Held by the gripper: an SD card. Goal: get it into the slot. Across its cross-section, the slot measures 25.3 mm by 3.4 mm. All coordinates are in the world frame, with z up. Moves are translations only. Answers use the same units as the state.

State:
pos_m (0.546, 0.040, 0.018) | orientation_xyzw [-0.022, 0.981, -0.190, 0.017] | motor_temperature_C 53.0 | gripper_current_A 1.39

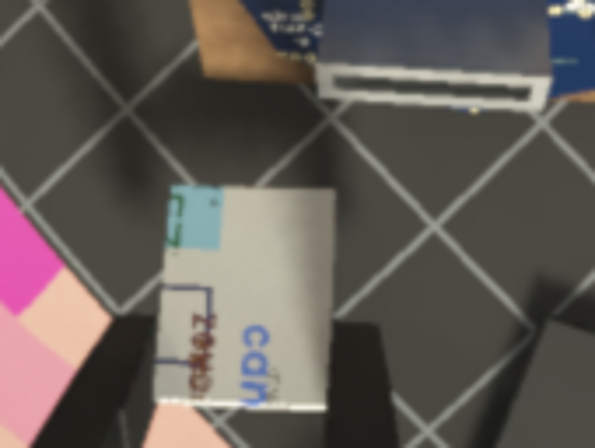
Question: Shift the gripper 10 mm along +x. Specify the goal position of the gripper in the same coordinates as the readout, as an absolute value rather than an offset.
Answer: (0.556, 0.040, 0.018)
